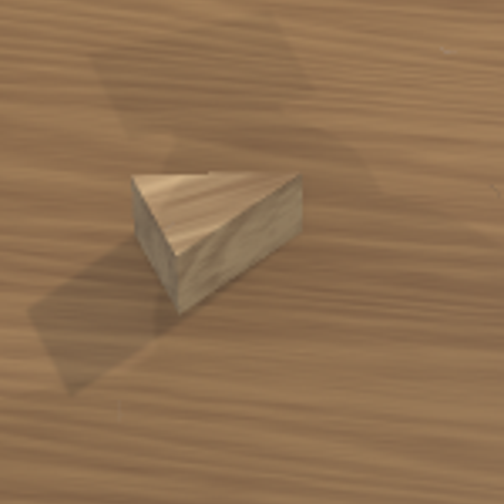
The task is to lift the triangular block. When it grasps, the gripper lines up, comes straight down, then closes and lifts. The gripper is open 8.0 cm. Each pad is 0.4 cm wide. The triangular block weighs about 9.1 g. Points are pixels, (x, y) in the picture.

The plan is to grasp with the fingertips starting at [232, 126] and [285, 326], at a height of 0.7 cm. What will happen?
It's held firmly, and lifts cleanly.
